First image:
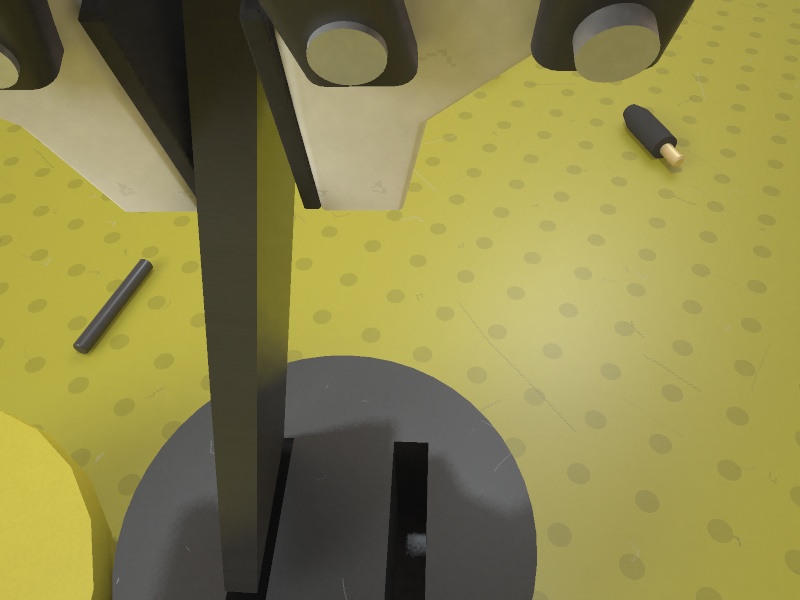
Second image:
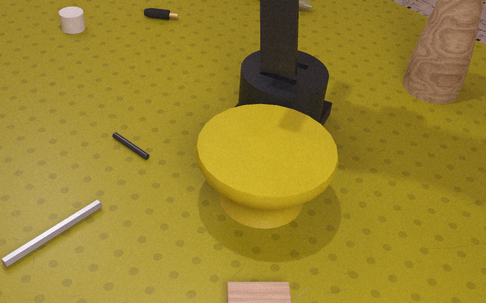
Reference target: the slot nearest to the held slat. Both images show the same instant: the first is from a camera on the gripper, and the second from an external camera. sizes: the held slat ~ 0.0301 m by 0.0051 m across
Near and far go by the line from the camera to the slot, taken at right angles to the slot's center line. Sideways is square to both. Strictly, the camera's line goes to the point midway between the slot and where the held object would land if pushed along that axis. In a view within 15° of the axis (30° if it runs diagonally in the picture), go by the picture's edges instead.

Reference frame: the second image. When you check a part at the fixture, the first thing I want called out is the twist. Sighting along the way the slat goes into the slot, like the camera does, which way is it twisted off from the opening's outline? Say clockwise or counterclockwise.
counterclockwise
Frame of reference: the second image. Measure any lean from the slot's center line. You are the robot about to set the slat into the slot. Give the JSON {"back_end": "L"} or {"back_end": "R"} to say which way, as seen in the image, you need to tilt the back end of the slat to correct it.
{"back_end": "R"}
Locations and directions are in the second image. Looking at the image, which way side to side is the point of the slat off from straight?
Right
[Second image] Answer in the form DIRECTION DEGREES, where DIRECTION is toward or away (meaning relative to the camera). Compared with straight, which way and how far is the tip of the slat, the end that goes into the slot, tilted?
toward 12
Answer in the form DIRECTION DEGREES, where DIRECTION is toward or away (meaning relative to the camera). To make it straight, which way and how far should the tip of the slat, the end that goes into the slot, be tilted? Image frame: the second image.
away 12
